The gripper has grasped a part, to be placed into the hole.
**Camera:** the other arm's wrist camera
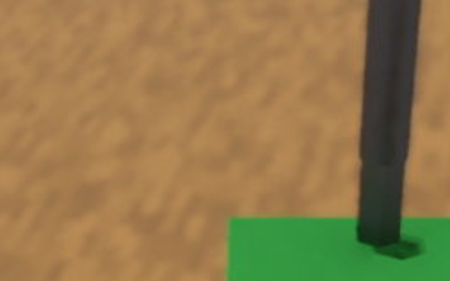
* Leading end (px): (377, 238)
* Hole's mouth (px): (398, 245)
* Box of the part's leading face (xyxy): [355, 227, 399, 248]
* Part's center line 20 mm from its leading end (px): (389, 67)
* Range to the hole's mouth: 14.5 cm
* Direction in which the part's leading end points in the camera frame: [0.01, 0.81, 0.59]
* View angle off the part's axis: 64°
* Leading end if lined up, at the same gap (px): (399, 239)
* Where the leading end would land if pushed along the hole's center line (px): (376, 244)
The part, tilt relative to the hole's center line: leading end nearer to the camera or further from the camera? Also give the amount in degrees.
0°
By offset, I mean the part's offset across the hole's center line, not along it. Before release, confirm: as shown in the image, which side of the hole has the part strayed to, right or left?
Left
